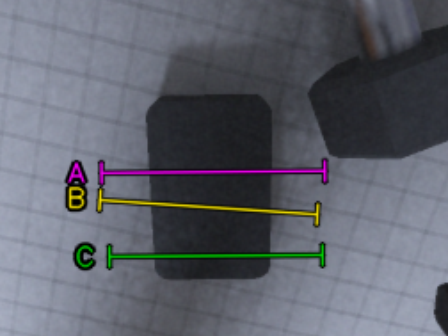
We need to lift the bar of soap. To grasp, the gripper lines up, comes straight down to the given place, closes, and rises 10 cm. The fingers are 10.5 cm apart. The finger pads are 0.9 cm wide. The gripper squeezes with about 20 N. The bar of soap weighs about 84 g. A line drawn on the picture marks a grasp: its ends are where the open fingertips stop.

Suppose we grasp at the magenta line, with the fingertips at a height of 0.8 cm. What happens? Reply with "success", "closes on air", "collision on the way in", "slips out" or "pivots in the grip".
success
